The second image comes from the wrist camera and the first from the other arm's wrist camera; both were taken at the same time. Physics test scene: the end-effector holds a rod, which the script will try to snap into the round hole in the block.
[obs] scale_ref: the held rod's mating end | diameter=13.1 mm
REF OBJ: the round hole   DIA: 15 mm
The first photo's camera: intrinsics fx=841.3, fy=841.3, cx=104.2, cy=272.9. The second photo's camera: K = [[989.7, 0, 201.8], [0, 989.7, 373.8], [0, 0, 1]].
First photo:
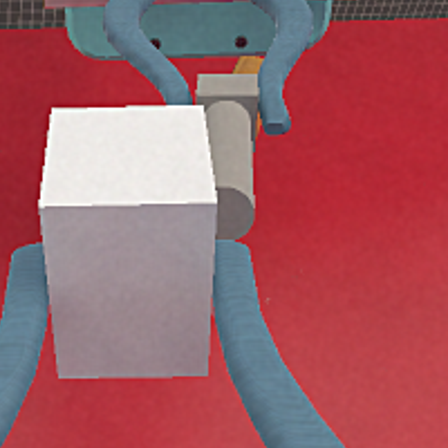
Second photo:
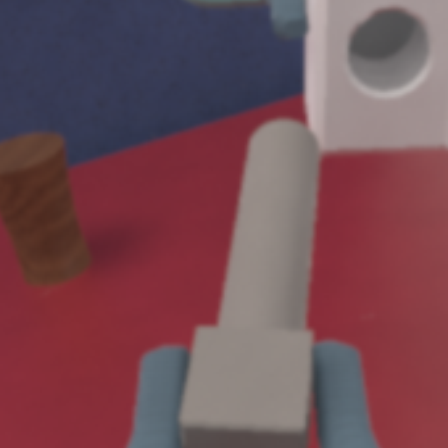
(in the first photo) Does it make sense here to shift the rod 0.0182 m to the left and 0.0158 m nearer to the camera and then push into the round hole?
No. Swing the rod's tail end 5° to the left and 11° nearer to the camera, pivoting on its tip. Then make that move, and push it straight in.
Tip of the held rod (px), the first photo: (223, 215)
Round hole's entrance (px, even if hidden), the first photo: (129, 185)
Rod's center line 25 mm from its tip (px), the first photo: (224, 168)
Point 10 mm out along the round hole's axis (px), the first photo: (129, 157)
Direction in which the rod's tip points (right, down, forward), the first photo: [-0.13, 0.50, -0.86]
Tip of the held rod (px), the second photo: (284, 150)
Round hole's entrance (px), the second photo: (389, 53)
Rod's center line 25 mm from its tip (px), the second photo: (273, 235)
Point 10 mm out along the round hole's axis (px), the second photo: (395, 72)
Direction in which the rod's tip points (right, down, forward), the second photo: [0.13, -0.72, 0.68]
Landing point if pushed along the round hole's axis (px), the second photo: (283, 131)
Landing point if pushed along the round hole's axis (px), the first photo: (226, 241)
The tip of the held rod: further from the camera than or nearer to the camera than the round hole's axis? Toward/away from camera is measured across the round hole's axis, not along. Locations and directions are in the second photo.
Further
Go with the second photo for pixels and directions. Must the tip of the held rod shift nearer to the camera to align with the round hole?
Yes
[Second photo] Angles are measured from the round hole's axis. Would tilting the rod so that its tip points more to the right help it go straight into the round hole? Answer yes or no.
no
